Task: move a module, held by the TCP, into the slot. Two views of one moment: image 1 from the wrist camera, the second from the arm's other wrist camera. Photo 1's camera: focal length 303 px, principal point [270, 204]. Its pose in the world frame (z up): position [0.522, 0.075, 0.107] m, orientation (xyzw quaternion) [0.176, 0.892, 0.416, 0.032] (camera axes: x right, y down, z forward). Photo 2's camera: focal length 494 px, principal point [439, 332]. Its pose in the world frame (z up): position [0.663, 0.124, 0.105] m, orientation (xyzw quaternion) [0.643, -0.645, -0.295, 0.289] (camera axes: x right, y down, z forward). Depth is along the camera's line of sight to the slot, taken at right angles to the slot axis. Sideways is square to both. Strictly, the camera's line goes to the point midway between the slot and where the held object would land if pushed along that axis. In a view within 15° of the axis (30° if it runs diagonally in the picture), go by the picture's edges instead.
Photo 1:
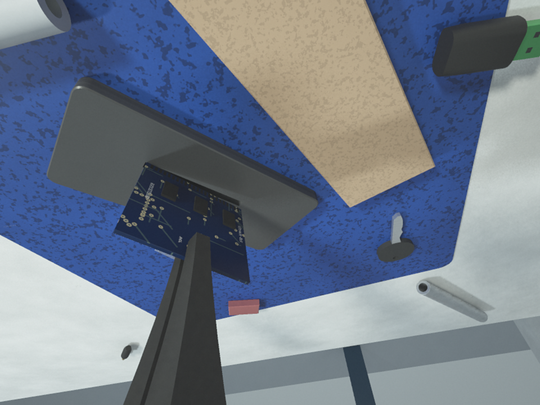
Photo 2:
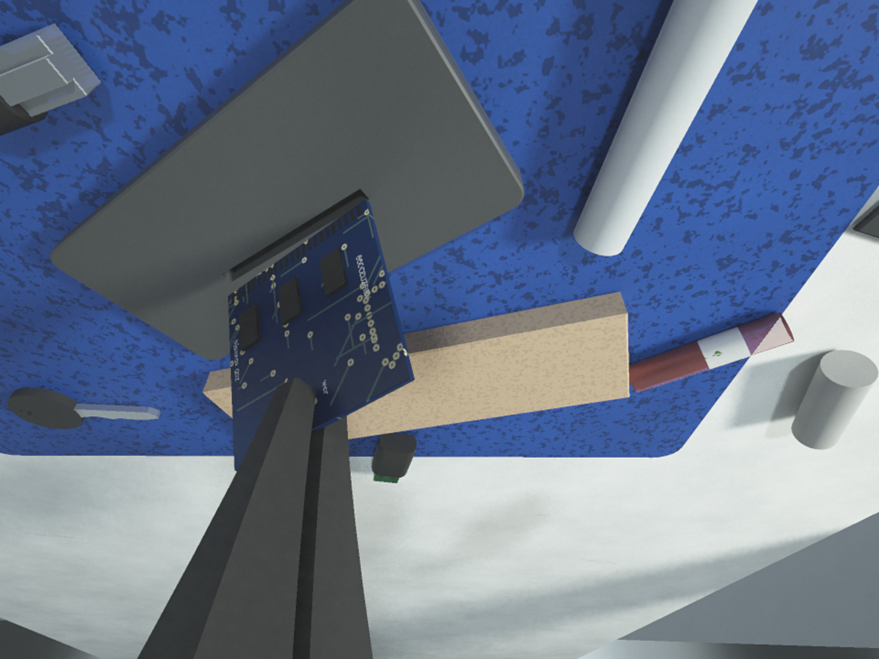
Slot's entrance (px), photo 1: [196, 186]
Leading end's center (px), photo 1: [196, 188]
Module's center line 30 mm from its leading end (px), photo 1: [192, 225]
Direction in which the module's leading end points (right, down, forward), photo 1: [-0.15, -0.52, 0.84]
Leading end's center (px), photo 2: [294, 251]
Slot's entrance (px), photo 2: [290, 239]
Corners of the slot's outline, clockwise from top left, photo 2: [221, 274], [360, 188], [369, 199], [231, 282]
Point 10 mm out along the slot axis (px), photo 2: [281, 264]
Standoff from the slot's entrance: 3 mm
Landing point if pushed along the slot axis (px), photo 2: [297, 243]
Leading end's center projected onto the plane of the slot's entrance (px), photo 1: [197, 183]

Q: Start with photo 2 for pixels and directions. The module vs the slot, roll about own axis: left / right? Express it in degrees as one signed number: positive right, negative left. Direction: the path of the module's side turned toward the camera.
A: 0

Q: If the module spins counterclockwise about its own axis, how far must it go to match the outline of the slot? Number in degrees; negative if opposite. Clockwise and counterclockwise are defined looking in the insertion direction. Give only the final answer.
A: 0

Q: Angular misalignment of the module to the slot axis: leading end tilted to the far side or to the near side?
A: Near side

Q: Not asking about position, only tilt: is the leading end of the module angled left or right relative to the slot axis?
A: Left

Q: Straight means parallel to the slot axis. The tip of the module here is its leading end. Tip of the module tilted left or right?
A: Left

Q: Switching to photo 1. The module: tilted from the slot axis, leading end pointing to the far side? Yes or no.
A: Yes

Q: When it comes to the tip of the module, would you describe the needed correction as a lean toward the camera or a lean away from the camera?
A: Toward
